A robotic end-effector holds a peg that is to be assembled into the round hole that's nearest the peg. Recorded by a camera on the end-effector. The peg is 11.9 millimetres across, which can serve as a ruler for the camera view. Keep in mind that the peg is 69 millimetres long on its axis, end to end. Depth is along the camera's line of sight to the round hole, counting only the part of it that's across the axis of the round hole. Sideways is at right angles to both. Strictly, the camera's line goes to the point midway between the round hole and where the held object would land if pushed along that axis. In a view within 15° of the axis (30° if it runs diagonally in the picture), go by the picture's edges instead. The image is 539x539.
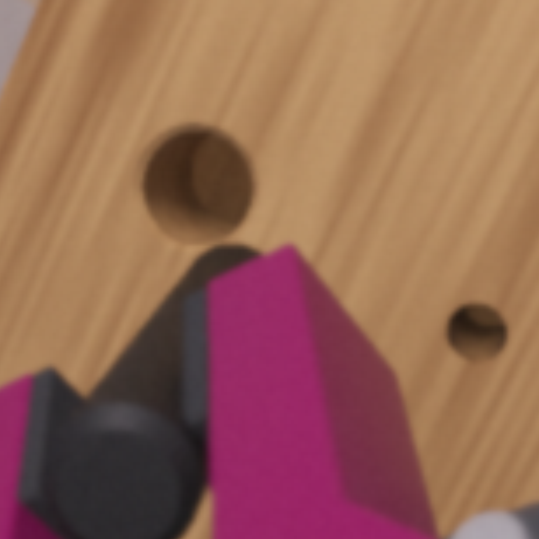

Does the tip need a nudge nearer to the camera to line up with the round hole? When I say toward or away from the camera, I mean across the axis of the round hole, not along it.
no

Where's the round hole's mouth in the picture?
[195, 188]

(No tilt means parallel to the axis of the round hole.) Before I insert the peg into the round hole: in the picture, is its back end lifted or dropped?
Dropped

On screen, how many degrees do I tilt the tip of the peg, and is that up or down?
6°, down

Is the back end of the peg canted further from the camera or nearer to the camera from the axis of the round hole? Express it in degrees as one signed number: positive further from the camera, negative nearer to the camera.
-5

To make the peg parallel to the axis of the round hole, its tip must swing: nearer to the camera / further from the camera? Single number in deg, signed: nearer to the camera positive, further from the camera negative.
5

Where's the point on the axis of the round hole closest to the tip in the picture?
[166, 198]

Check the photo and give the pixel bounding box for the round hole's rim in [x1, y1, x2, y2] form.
[140, 131, 251, 246]

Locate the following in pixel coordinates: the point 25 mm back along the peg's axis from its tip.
[205, 340]

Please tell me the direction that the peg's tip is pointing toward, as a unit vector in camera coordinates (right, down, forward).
[0.15, -0.12, 0.98]

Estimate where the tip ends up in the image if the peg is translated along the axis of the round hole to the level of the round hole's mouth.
[258, 273]

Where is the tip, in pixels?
[234, 289]

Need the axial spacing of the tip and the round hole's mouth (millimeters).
13

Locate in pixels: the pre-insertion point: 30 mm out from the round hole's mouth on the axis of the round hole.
[119, 213]

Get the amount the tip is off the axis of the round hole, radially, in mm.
14
